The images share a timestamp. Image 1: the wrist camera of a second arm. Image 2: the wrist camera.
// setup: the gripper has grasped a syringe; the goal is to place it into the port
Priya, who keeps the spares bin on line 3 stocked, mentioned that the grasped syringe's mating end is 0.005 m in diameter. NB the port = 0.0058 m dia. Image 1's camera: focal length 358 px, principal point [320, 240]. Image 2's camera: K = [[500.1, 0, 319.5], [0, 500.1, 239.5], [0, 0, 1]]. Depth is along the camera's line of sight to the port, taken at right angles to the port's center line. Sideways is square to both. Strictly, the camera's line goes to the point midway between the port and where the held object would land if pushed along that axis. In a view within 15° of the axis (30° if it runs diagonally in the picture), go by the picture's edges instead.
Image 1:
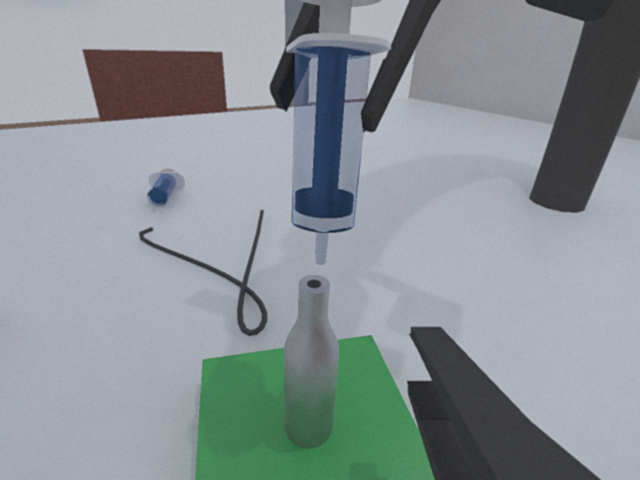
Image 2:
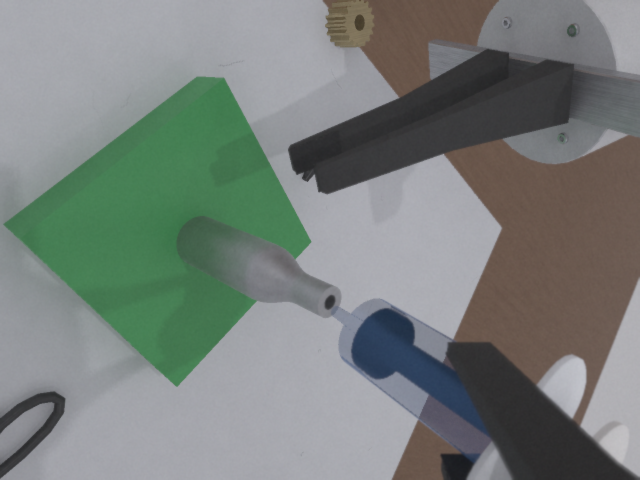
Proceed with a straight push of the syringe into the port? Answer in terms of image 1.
No. Tilt the syringe's tail end 8° nearer to the camera, pivoting on its tip. Shift the syringe 2.1 mm to the left and 4.2 mm nearer to the camera. Then slide it straight in.
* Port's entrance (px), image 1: [314, 283]
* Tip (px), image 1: [320, 262]
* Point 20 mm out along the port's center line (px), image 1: [315, 239]
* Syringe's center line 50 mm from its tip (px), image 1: [328, 129]
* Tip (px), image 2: [335, 311]
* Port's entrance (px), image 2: [329, 302]
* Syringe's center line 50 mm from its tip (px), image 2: [447, 386]
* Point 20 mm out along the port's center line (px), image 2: [371, 322]
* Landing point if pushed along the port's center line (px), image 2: [320, 304]
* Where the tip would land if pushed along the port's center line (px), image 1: [319, 277]
